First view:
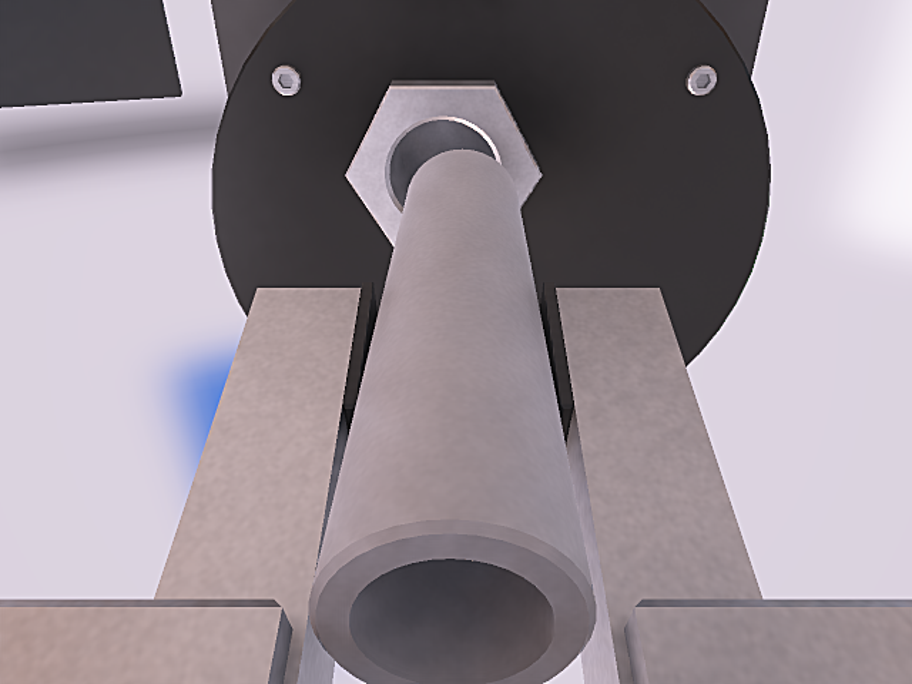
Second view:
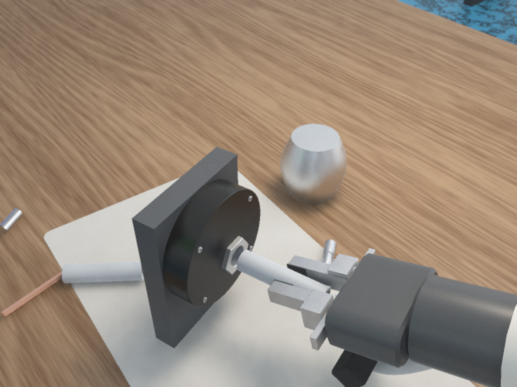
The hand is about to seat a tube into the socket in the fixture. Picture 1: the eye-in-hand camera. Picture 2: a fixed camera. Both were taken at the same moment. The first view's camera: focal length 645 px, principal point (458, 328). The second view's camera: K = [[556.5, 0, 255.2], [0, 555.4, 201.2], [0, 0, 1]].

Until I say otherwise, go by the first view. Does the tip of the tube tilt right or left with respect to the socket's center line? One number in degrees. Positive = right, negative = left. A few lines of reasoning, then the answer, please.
Tip at (462, 205)
50 mm back along its center line: (458, 356)
If it were straight, that would be at (464, 358)
The difference has a component of 5.8 px left
At about 8.62 px/mm, that's 5.8 / 8.62 = 0.7 mm
Its tail end leans asin(0.7 / 50) = 1° that way, so its tip points right
Final answer: 1
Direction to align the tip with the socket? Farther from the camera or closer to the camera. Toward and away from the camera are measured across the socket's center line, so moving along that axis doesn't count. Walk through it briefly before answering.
The first view: tip at (462, 205), socket at (443, 176)
The second view: tip at (242, 260), socket at (237, 256)
Let g be the gap along the axis, d the offset away from the first view's camera, and s the offset to the right in the first view
s ≈ 3.6 mm
In the first view it looks 4.9 mm out along the axis: 0.31 g + 0.95 d - 0.04 s = 4.9
In the second view it looks 5.4 mm out along the axis: 0.92 g - 0.31 d - 0.25 s = 5.4
Solving: g = 7.8 mm, d = 2.8 mm
Final answer: Closer
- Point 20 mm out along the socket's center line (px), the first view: (441, 215)
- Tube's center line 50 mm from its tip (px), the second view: (290, 282)
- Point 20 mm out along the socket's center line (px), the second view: (255, 265)
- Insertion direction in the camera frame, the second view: [-0.84, -0.35, 0.41]
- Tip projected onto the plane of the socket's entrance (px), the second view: (235, 256)
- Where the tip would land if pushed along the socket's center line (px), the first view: (461, 190)
